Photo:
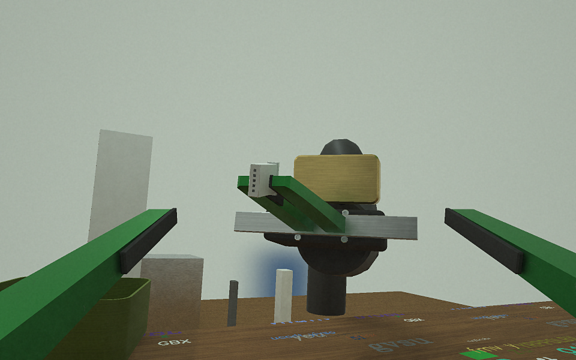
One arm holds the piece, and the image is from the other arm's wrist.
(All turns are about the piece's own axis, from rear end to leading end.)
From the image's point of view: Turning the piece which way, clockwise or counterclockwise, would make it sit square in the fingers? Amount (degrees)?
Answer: 5° counterclockwise
